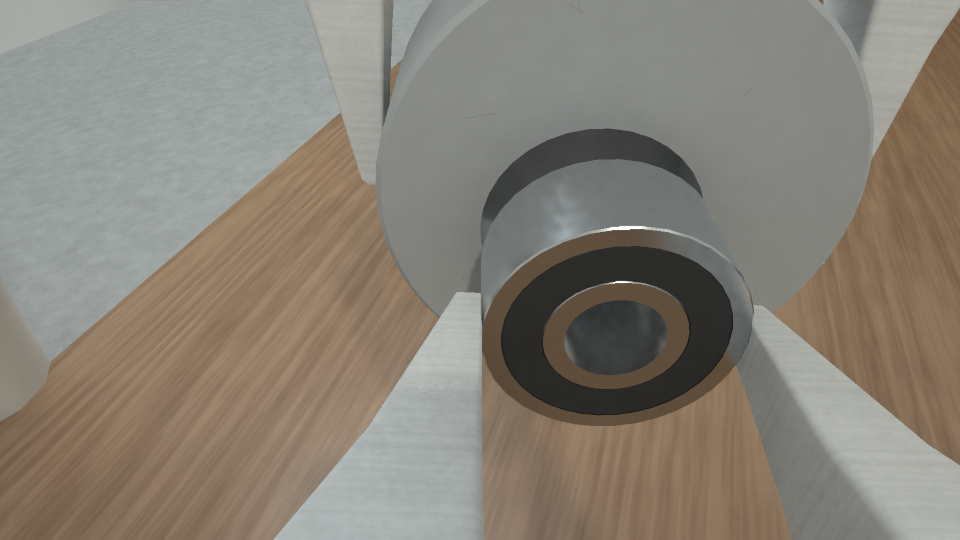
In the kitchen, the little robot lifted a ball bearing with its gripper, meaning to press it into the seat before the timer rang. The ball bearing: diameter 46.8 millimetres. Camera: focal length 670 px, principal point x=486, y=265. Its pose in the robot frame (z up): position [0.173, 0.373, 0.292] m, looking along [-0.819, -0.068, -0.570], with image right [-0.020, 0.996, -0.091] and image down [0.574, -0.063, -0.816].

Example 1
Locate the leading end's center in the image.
x=598, y=264
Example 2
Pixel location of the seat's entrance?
x=591, y=230
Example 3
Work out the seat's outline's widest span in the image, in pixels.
226 px
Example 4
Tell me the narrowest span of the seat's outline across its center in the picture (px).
182 px
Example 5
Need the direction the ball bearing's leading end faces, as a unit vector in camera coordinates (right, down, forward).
[0.00, -0.61, 0.80]
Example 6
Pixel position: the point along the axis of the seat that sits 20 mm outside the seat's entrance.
x=604, y=290
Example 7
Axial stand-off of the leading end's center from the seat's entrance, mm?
11.7 mm
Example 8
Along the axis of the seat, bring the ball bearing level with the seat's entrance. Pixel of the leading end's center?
x=591, y=230
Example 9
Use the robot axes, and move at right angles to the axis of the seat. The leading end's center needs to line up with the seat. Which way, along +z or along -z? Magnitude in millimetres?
0.0 mm
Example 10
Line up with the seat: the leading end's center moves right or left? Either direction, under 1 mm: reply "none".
none
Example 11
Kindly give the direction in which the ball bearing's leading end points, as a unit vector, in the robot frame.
[-1.00, -0.02, 0.04]
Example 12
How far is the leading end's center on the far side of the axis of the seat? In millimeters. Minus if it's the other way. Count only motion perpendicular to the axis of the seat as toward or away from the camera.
0.0
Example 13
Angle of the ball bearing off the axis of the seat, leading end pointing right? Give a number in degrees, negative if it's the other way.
0
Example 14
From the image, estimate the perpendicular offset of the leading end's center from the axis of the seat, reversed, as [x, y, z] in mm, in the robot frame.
[0.0, 0.0, 0.0]
